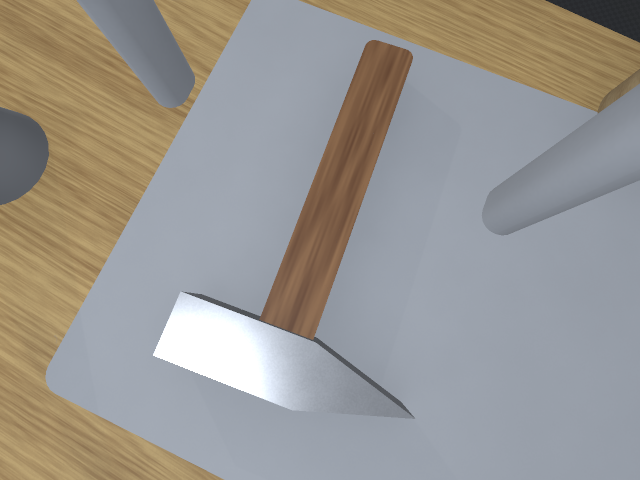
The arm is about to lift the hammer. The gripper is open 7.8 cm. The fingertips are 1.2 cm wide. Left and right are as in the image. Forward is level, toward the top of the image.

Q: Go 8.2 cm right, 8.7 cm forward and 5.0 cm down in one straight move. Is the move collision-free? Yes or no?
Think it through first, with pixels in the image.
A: Path of the gripper's tip: (332, 147) to (522, 6)
Height above the table: 9.9 cm to 4.9 cm
Nothing is in the way.
Answer: Yes
